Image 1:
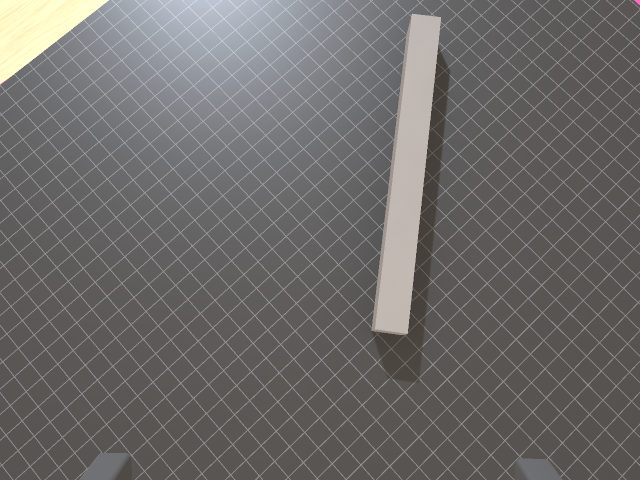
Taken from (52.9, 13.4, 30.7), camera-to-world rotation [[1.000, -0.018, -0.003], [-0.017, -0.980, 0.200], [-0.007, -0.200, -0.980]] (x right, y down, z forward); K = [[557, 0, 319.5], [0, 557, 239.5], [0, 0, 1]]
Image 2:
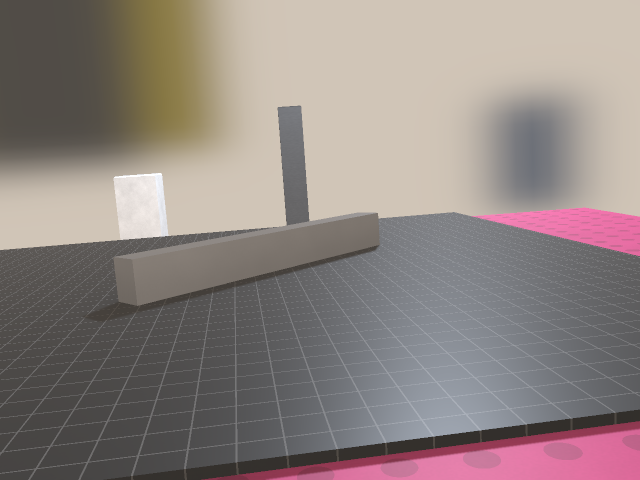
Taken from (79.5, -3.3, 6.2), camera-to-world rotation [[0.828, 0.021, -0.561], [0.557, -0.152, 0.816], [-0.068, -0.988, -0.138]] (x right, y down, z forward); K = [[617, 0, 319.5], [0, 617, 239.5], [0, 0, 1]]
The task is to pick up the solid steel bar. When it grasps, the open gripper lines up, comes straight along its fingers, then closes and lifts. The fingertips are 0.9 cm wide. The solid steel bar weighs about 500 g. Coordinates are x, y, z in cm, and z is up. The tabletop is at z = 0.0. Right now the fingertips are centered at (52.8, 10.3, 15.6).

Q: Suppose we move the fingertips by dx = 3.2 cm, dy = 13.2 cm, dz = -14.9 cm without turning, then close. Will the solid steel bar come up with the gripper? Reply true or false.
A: true

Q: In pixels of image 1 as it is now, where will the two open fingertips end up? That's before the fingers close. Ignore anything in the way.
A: (290, 169) and (462, 171)

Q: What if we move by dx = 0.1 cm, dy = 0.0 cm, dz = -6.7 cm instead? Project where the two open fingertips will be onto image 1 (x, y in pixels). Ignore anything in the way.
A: (196, 436) and (456, 439)
